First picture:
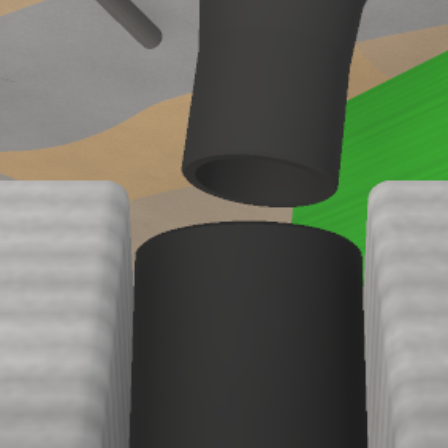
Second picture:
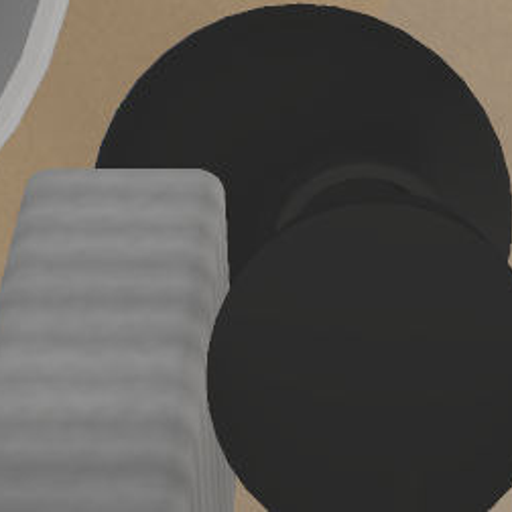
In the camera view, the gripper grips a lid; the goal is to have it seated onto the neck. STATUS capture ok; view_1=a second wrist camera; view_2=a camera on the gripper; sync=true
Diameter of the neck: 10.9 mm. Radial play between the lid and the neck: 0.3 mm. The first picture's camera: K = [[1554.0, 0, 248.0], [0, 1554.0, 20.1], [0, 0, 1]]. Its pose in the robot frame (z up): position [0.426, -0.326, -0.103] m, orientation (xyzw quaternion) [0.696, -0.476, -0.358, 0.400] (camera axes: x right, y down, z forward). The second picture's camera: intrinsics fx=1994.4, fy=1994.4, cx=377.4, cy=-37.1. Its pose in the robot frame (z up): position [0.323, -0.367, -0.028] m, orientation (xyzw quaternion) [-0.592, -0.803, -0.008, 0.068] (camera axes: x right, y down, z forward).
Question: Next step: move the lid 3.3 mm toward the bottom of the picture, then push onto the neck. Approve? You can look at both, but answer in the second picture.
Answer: Not yet. That move goes the wrong way. Swing the lid's rear end 7° to the right, pivoting on its leading end. Shift the lid 3.3 mm toward the top of the picture. Then guide it straight on.
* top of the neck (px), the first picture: (259, 181)
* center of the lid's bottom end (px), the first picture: (248, 253)
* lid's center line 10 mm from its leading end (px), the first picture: (248, 408)
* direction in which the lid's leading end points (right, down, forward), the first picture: [0.00, -0.91, 0.42]
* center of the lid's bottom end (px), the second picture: (377, 331)
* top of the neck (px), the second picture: (364, 258)
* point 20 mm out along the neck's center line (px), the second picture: (413, 293)
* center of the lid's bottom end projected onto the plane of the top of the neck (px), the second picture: (364, 318)
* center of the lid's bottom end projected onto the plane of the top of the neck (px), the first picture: (259, 165)

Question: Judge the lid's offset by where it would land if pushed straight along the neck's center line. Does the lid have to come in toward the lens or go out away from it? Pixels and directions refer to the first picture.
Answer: out

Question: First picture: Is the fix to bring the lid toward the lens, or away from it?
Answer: Away from the lens, 3.3 mm.
